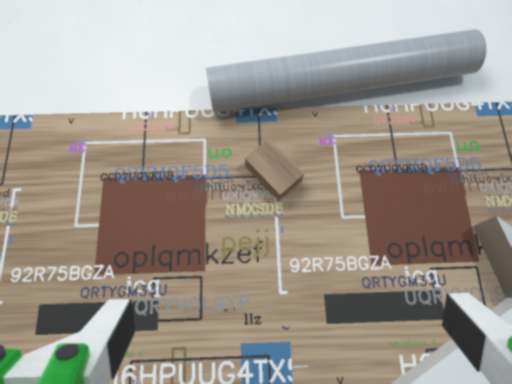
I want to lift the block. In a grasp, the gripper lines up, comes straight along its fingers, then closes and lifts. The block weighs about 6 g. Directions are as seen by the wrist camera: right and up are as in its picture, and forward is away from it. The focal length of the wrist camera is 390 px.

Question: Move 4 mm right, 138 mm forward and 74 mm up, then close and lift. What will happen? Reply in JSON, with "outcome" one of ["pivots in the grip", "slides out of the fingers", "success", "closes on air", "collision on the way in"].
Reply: {"outcome": "closes on air"}

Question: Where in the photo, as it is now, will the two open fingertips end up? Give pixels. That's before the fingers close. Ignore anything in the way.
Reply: (209, 126) and (342, 124)

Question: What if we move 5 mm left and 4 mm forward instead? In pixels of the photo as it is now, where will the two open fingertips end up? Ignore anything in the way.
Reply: (120, 311) and (419, 305)

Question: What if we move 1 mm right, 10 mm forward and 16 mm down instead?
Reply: (149, 359) and (432, 353)

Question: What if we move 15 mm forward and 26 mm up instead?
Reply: (149, 215) and (419, 211)

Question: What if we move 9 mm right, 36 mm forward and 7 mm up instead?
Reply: (189, 263) and (419, 259)

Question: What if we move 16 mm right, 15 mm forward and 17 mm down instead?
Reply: (202, 357) and (472, 351)
